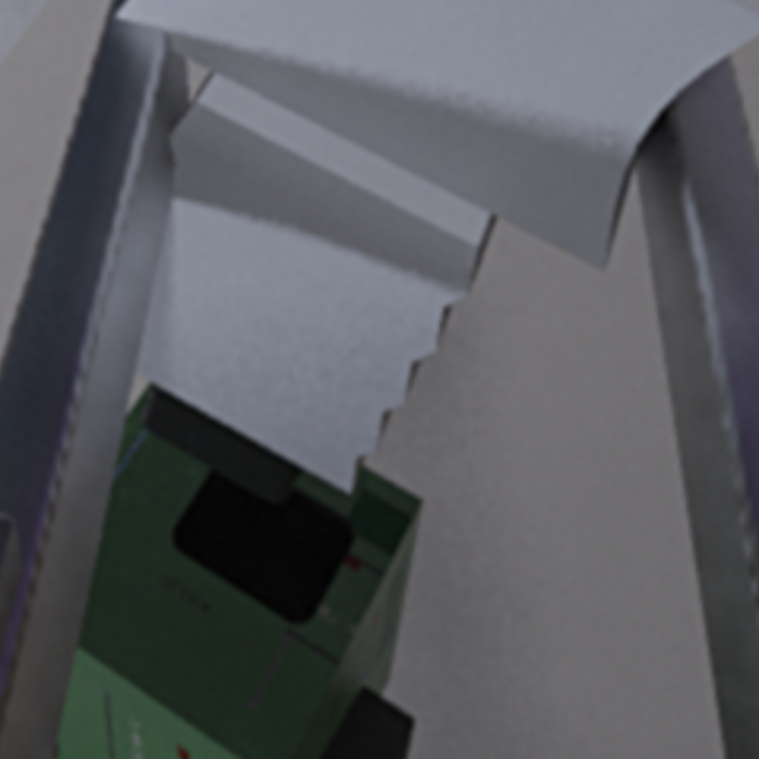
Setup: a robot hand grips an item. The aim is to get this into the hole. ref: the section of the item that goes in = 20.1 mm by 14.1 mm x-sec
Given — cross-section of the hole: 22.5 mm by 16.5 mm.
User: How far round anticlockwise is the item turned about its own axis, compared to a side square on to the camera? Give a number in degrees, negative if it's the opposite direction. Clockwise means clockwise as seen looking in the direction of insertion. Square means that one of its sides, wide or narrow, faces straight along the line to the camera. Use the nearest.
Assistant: -2
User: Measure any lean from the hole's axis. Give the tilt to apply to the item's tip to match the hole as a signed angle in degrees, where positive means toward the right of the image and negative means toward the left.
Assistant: +11°
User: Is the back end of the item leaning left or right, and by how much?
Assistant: Right, 11°
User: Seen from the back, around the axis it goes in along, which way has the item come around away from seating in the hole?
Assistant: Counterclockwise
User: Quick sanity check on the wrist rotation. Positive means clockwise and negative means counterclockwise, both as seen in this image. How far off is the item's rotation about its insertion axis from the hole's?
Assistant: -7°
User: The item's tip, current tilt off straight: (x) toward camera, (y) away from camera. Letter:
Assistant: y
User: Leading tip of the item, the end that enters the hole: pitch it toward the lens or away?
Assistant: Toward the lens
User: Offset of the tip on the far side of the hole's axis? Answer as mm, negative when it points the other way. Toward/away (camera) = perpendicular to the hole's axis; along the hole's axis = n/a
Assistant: -1
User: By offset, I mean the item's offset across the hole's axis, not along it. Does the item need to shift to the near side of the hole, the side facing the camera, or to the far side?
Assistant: far
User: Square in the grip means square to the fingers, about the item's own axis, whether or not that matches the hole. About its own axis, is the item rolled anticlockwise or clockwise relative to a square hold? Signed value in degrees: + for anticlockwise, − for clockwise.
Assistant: -18
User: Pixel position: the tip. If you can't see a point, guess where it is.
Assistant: (231, 419)
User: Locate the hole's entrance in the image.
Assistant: (263, 534)
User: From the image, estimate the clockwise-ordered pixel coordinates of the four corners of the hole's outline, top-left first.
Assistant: (226, 444), (363, 526), (305, 633), (163, 542)
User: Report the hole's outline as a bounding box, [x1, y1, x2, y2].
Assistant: [163, 444, 363, 633]
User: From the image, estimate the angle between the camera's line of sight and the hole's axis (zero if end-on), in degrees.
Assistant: 26
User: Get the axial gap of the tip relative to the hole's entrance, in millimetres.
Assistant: 31
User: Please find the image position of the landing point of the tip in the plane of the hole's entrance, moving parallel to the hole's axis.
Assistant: (228, 540)
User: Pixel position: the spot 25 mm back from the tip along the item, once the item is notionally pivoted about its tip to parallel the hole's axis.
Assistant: (235, 303)
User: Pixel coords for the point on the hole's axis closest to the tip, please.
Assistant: (271, 413)
